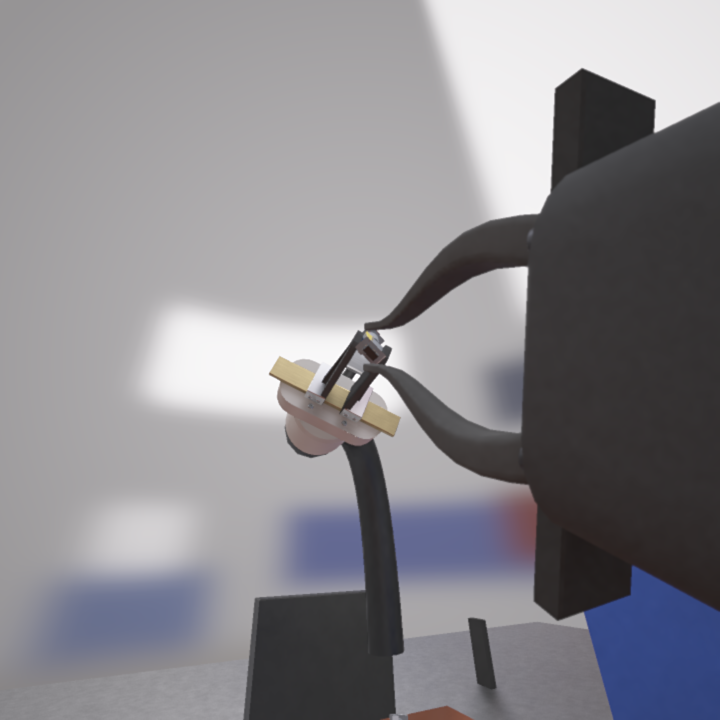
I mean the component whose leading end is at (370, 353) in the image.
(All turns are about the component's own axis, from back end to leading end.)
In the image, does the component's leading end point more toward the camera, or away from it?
toward
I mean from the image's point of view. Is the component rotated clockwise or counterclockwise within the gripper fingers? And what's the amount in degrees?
clockwise, 19.0°
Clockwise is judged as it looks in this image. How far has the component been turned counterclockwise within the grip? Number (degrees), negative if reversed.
-19.0
